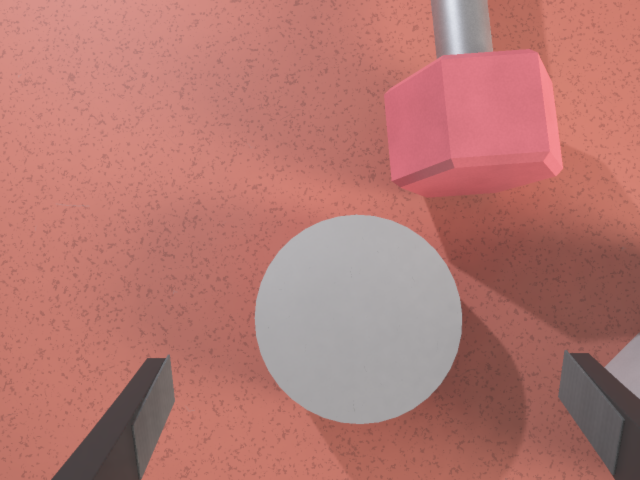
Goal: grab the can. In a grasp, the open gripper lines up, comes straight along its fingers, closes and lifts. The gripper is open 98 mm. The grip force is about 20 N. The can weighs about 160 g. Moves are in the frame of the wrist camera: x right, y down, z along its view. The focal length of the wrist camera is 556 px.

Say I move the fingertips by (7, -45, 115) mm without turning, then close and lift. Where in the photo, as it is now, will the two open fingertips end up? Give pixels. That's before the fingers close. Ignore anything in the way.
(254, 218) and (468, 215)

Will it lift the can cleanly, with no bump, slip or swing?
No.

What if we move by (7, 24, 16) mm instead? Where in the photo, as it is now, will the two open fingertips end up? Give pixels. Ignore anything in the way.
(212, 447) and (560, 443)

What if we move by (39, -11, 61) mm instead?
(325, 305) and (597, 302)

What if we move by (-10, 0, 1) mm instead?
(133, 377) and (518, 372)
